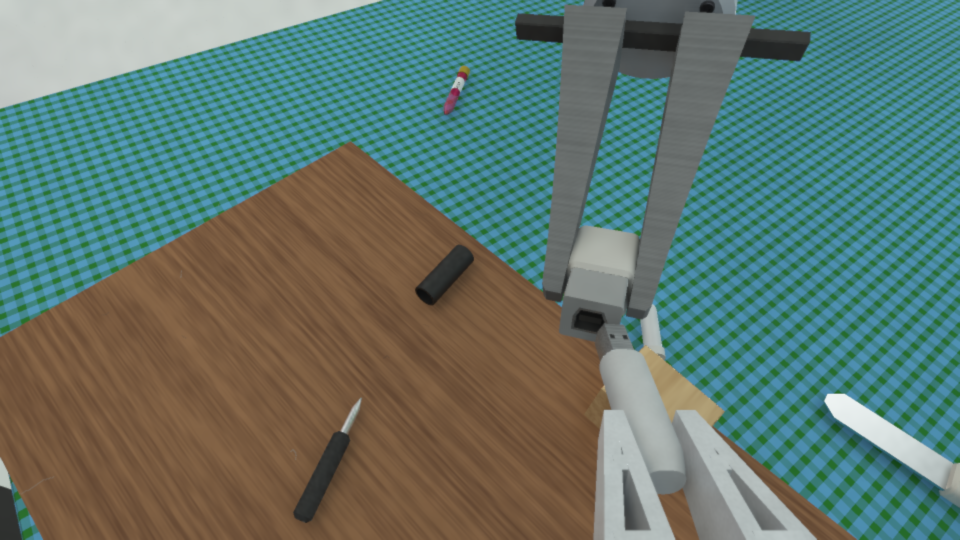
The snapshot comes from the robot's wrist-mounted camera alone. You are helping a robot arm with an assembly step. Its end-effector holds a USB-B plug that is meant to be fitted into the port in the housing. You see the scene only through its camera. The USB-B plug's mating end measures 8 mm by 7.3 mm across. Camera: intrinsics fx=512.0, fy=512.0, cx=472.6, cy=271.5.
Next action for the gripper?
Swing the USB-B plug's rear end 19° left and 9° farther from the camera, pivoting on its tip. Roll it 4° counterclockwise, as seen from its rear end. Shift the USB-B plug 6.5 mm left. Then slide it straight in.
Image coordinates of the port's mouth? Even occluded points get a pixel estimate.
[589, 321]
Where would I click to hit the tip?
[610, 333]
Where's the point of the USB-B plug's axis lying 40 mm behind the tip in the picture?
[653, 451]
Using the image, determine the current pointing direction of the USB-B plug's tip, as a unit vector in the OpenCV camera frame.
[0.00, -0.54, 0.84]
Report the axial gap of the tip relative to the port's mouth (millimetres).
3.2 mm
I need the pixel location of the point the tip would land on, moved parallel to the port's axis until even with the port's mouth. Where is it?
[612, 325]
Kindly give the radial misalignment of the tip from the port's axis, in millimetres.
6.5 mm
